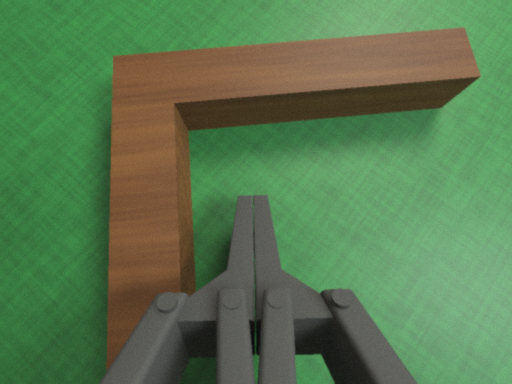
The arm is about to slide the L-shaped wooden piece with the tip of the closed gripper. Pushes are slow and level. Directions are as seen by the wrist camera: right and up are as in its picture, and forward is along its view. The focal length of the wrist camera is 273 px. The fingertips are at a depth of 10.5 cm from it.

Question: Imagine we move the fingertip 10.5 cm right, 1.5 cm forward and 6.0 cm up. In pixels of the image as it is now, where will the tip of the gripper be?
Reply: [491, 74]

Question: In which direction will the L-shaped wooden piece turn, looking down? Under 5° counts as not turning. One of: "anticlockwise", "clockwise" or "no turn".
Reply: no turn
